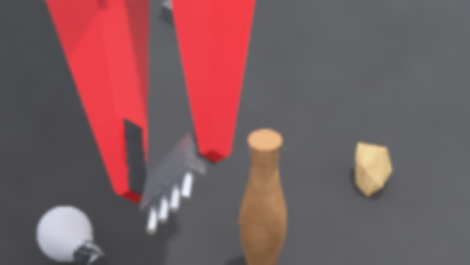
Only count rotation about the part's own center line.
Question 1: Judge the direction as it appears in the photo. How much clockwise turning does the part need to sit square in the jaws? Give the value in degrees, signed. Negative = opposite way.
18

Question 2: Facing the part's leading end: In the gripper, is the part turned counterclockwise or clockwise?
Counterclockwise

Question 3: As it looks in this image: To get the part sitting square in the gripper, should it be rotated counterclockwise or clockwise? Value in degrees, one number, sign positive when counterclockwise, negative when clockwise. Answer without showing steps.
-18
